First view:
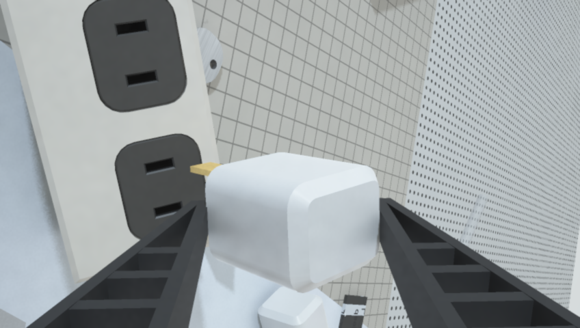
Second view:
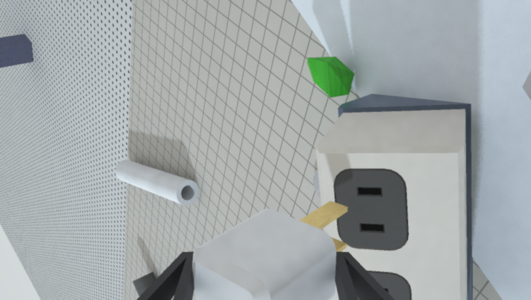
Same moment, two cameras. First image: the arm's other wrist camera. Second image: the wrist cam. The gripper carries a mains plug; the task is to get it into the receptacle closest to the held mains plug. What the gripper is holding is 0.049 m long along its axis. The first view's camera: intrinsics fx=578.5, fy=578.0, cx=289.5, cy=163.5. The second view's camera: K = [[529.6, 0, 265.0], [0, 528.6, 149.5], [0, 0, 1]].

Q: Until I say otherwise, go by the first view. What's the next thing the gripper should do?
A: Swing the mains plug's tail end 22 degrees to the left and 3 degrees toward the bottom of the picture, pivoting on its tip. Roll it 7 degrees anticlockwise, as seen from its tail end. Move the mains plug 7.9 mm to the left and 1.3 mm toward the bottom of the picture. Then guide it straight in.
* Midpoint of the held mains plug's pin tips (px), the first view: (201, 190)
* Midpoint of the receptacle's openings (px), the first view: (164, 188)
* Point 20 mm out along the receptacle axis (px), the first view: (179, 210)
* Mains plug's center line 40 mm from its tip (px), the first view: (313, 220)
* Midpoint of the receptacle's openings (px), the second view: (370, 210)
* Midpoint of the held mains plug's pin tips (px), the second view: (339, 223)
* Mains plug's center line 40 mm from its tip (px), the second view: (249, 286)
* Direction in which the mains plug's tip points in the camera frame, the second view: [0.67, -0.31, 0.68]
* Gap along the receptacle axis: 10.0 mm
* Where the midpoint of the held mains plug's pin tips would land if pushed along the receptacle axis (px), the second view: (345, 209)
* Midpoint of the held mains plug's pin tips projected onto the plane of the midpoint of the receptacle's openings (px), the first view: (192, 180)
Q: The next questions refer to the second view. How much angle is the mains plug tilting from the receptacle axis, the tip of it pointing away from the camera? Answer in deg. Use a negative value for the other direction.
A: -10
